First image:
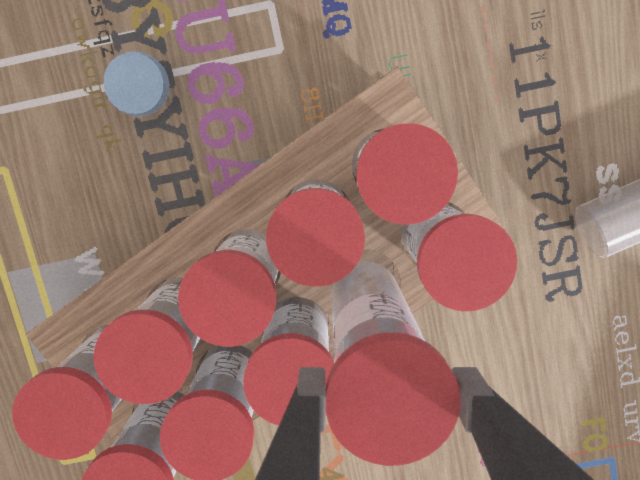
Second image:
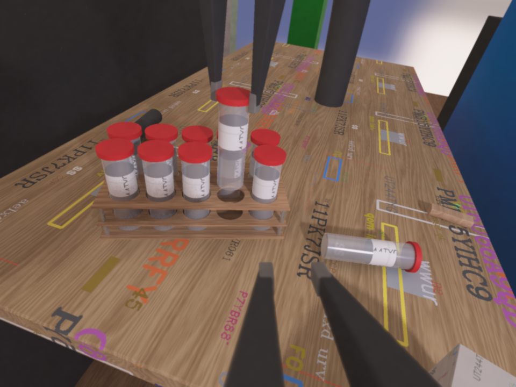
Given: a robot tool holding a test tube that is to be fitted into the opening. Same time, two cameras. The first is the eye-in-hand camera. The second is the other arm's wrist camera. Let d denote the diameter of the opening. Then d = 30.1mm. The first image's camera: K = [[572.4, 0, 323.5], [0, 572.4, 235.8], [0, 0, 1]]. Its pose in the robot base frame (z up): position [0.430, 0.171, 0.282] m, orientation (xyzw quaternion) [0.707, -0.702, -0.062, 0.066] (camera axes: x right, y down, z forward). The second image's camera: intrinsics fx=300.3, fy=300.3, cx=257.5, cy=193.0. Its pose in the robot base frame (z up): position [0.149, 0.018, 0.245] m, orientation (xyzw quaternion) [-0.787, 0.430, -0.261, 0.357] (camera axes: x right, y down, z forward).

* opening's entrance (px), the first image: (365, 283)
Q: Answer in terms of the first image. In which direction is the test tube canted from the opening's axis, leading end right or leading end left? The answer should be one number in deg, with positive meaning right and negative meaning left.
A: 0
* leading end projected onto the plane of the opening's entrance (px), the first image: (362, 284)
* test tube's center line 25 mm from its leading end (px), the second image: (231, 163)
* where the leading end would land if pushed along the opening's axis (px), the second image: (229, 193)
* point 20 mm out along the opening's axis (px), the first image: (369, 297)
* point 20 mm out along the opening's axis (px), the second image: (231, 179)
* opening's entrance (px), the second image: (230, 194)
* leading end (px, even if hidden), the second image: (230, 183)
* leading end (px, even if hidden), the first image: (364, 293)
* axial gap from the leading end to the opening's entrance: 13.7 mm
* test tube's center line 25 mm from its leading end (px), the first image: (369, 312)
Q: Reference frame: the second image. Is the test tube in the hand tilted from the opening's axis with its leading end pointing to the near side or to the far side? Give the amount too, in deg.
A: 0°
